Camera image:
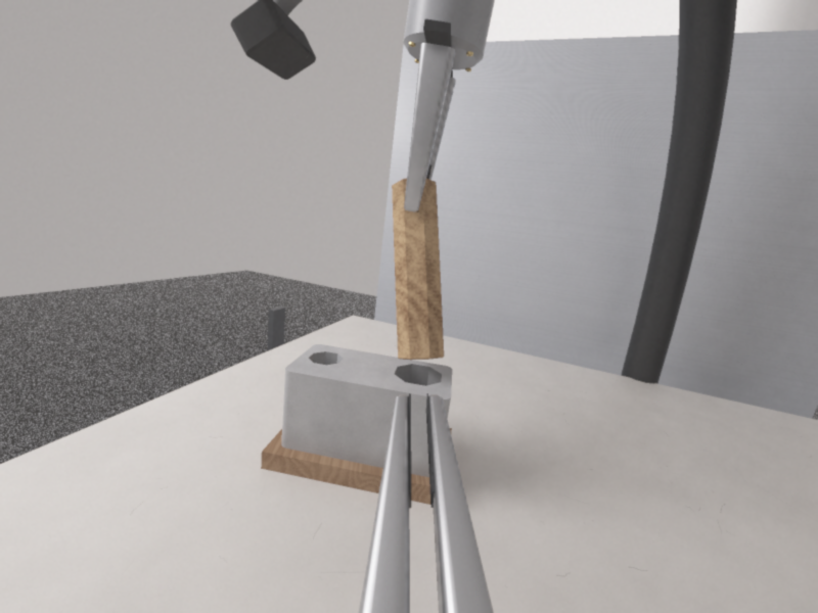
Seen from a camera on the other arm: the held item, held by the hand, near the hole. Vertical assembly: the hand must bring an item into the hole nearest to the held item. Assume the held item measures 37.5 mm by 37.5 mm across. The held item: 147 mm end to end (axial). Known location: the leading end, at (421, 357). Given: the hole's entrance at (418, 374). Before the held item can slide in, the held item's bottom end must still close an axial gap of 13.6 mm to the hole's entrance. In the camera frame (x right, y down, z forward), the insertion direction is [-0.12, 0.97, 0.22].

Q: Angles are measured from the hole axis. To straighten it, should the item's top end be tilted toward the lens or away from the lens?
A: Toward the lens, 17 degrees.
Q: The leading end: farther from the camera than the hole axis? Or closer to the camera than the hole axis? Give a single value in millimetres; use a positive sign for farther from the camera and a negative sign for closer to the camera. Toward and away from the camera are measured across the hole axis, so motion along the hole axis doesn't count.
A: 2.9
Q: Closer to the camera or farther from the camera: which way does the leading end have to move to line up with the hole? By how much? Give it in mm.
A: closer, 2.9 mm
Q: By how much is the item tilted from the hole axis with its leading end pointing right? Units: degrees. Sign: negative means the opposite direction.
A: 10
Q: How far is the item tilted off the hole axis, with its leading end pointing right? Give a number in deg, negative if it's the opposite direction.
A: 10
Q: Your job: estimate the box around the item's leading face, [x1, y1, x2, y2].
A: [399, 355, 442, 359]
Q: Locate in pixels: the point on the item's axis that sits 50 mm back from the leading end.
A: (419, 297)
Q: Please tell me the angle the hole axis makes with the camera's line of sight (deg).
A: 66°
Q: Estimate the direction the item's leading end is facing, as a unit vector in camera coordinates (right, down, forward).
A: [0.04, 1.00, -0.08]
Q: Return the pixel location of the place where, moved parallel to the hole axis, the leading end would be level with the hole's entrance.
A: (419, 372)
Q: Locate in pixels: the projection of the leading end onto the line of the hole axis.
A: (420, 358)
